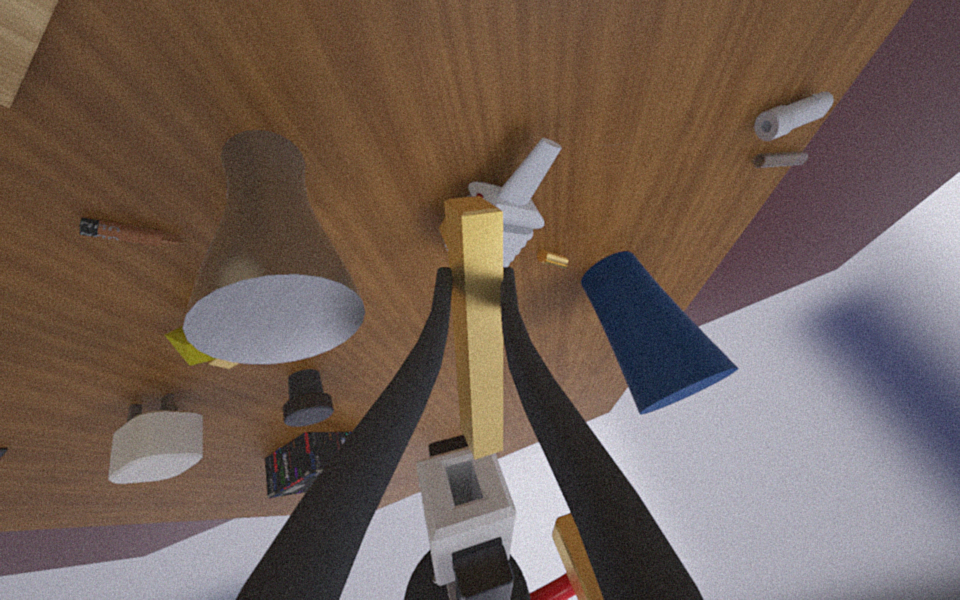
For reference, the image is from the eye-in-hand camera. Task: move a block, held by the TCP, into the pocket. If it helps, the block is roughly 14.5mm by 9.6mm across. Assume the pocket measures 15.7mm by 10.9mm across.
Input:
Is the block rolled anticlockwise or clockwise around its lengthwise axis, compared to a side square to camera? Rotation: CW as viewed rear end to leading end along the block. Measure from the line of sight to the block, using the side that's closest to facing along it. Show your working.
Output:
Across its leading end, its midline runs from [469, 443] to [492, 436]
Square to the camera, that would run from [468, 440] to [493, 439]
So it's rolled about 18° anticlockwise
Final answer: Anticlockwise
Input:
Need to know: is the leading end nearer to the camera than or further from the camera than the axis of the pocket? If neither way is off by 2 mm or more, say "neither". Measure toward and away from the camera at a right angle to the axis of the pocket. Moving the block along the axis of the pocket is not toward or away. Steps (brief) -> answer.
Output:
Leading end at [481, 439], pocket at [463, 479]
Gap along the axis ≈ 27.8 mm
Pushed straight in, it lands at [479, 482]
Its miss has a component of 2.9 px nearer to the camera
Scale that way ≈ 2.61 px/mm
Offset = 2.9 / 2.61 = 1.1 mm
Final answer: neither
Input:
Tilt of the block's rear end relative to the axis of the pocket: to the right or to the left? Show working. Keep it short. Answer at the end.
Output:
Leading end at [481, 439]
50 mm back along its center line: [476, 308]
If it were straight, that would be at [484, 325]
The difference has a component of 7.9 px to the left
At about 3.83 px/mm, that's 7.9 / 3.83 = 2.1 mm
Its rear end leans asin(2.1 / 50) = 2° that way, so its leading end points to the right
Final answer: Left
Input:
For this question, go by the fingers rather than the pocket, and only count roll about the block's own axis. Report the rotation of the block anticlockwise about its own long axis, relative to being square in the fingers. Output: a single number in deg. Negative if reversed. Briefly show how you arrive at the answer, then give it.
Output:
Across its leading end, its midline runs from [469, 443] to [492, 436]
Square in the fingers, that would run from [468, 439] to [493, 439]
So it's rolled about 20° anticlockwise
Final answer: +20
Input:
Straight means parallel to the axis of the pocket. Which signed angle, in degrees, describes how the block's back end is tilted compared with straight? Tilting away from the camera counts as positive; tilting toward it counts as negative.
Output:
+9°
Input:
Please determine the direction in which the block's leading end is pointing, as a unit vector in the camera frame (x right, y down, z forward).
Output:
[0.03, 0.88, 0.47]
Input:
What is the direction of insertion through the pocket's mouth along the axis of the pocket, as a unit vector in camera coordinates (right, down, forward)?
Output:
[-0.02, 0.80, 0.60]
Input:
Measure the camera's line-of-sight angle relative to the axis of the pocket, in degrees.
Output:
28°
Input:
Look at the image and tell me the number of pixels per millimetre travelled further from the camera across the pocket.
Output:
2.6
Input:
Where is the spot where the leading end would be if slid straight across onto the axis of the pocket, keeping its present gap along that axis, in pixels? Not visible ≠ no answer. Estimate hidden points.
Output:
[462, 436]
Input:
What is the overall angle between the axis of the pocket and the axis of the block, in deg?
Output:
9°
